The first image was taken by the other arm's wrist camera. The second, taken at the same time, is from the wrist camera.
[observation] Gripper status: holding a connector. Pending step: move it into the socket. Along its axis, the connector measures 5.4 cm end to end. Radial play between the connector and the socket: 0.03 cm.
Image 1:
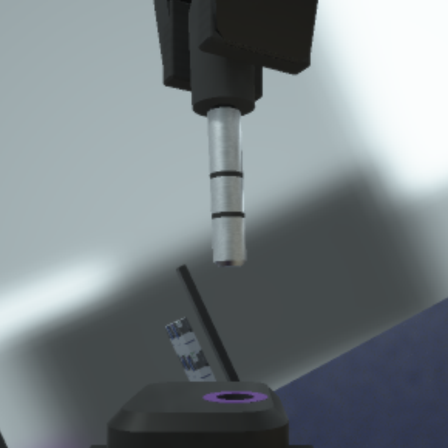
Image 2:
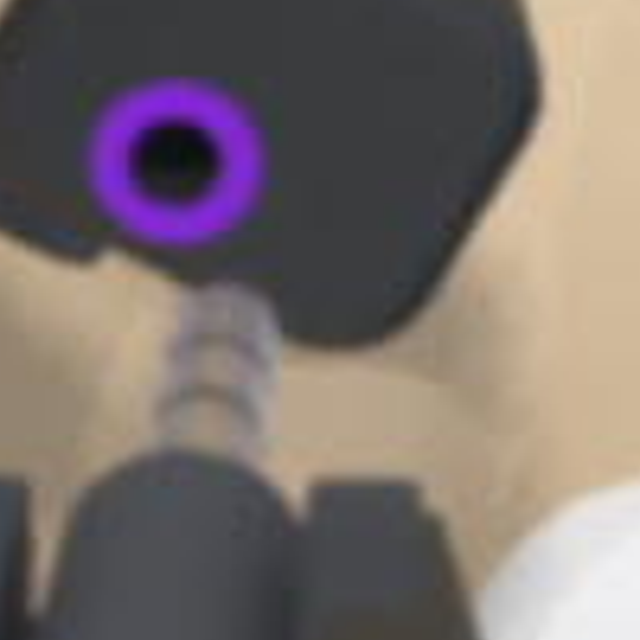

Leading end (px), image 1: (230, 266)
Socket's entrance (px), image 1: (235, 396)
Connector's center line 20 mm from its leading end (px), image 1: (225, 161)
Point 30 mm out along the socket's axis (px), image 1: (234, 232)
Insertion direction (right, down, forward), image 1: [0.00, 1.00, 0.01]
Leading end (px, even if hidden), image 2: (225, 328)
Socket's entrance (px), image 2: (174, 163)
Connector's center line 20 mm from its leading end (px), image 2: (200, 473)
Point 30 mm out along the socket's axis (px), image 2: (130, 341)
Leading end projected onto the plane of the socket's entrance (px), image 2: (246, 186)
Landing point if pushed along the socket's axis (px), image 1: (230, 392)
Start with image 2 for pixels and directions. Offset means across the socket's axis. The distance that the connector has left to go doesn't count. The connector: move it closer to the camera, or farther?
Closer
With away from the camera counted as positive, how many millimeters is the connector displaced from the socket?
0.7 mm
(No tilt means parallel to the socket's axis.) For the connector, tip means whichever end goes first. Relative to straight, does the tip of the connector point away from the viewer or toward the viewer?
away
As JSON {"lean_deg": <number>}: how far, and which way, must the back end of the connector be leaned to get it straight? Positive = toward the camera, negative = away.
{"lean_deg": -2}
